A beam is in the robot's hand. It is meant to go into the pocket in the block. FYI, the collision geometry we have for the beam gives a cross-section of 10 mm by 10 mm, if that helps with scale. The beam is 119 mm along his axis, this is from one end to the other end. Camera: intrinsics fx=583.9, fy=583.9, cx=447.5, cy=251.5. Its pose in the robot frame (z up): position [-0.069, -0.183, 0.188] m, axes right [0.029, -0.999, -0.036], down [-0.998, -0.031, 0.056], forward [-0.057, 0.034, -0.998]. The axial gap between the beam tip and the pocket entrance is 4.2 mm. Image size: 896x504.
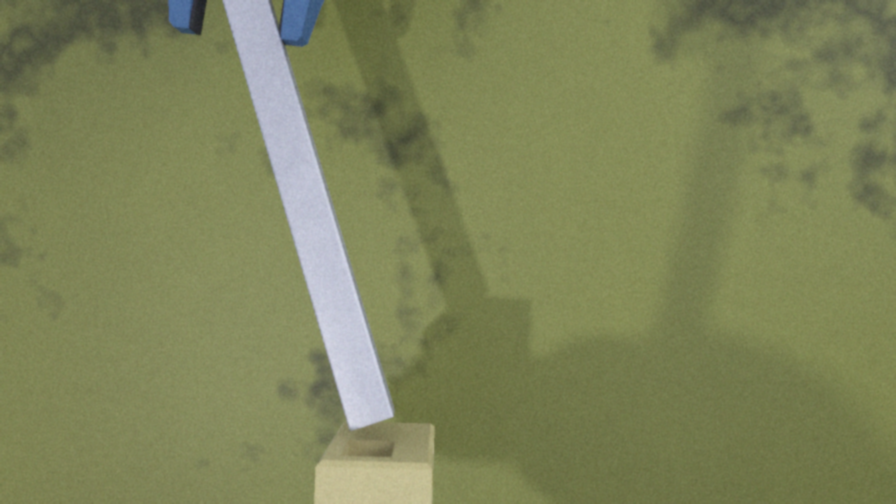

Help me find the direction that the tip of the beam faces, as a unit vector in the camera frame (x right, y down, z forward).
[0.30, 0.95, -0.06]

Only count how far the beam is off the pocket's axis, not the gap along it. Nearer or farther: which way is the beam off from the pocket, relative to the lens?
Farther

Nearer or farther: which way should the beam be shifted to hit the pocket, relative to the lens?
Nearer

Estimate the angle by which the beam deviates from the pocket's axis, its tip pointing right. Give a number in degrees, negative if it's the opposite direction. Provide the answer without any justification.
19

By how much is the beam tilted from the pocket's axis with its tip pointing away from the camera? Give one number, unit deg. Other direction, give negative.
-5

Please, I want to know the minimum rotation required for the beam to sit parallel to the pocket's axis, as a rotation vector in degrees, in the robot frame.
[-1, -2, -19]

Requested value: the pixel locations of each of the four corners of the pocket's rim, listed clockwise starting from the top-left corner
(348, 440), (395, 441), (391, 457), (340, 455)

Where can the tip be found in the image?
(372, 419)

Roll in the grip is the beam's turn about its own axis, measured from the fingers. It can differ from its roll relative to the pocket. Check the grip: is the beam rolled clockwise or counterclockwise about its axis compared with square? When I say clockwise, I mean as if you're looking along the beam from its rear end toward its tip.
Counterclockwise

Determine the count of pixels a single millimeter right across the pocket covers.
4.8

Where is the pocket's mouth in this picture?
(369, 448)

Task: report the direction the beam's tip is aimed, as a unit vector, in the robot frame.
[-0.94, -0.33, 0.11]

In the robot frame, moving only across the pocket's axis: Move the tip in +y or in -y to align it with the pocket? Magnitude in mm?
-y, 1 mm

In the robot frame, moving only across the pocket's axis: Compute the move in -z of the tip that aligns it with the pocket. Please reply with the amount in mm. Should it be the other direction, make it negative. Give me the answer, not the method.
-7

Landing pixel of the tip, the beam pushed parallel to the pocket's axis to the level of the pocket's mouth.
(372, 438)
